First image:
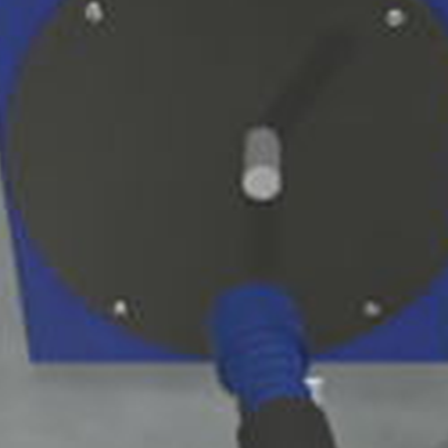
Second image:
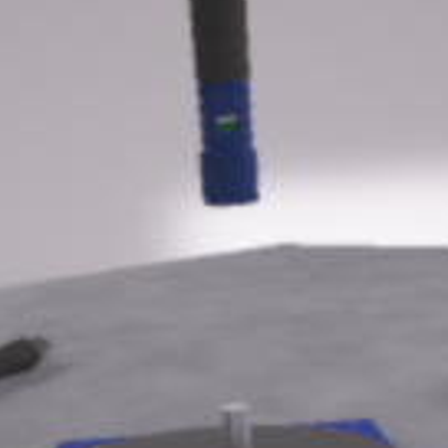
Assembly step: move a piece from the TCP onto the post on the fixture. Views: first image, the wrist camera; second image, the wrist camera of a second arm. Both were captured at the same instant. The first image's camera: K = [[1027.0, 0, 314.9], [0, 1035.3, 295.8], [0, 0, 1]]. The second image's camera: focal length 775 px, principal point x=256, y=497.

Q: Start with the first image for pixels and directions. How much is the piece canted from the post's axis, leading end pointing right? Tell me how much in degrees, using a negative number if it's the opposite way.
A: -10
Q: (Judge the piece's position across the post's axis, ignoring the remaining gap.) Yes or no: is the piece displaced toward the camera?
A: Yes
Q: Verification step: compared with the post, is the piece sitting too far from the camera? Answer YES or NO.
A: NO
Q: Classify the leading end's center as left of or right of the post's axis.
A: left
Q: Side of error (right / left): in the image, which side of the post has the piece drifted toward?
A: Left
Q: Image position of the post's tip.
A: x=262, y=182
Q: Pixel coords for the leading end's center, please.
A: x=250, y=320
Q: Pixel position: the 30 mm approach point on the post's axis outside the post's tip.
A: x=262, y=242
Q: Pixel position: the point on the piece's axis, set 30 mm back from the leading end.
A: x=277, y=413
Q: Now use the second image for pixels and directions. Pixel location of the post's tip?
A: x=234, y=407
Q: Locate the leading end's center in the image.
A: x=231, y=202
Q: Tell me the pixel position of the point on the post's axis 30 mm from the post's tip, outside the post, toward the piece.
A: x=227, y=320
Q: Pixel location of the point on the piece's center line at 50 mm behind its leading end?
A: x=219, y=25
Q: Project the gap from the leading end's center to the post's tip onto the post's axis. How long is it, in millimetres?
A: 67.7 mm
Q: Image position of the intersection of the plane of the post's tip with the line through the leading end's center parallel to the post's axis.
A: x=246, y=404
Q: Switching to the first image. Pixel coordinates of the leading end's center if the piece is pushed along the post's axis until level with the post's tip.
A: x=252, y=168
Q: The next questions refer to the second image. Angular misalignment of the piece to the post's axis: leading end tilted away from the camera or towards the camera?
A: away
